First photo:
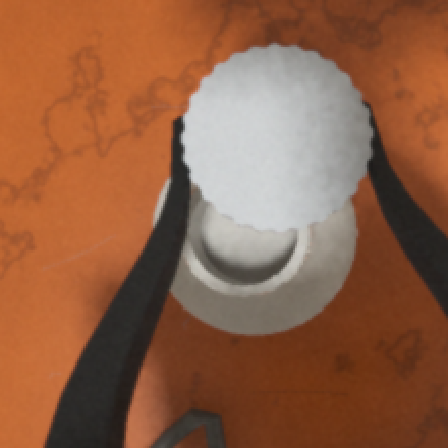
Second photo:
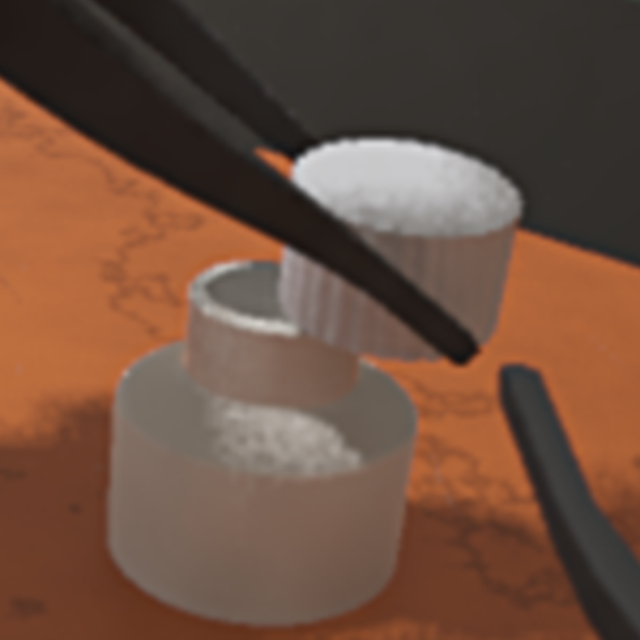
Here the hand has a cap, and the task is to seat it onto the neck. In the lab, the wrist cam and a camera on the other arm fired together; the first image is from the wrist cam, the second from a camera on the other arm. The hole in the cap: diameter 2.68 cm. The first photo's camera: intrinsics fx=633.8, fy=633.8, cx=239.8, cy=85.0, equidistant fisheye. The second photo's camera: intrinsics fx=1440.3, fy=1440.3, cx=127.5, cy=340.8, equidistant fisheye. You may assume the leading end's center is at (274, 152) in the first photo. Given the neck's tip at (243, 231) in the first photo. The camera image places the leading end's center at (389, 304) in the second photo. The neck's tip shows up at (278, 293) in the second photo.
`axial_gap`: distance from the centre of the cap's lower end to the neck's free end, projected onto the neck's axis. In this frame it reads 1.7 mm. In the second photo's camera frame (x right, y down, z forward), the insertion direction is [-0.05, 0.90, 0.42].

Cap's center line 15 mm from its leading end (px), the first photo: (277, 139)
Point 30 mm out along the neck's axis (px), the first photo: (219, 227)
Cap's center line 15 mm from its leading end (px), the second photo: (404, 208)
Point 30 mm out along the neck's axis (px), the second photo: (297, 91)
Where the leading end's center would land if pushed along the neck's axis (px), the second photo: (387, 315)
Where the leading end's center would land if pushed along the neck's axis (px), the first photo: (275, 153)
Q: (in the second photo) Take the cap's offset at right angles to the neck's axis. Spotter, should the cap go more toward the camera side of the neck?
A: No
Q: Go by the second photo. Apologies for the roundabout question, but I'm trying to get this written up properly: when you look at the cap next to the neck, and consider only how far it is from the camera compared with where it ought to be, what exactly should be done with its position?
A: Move it farther from the camera
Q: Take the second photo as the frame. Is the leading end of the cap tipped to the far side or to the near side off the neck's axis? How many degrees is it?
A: Far side, 5.4°
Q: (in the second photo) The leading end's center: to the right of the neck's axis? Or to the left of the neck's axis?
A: Right
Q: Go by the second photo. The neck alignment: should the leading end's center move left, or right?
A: Left
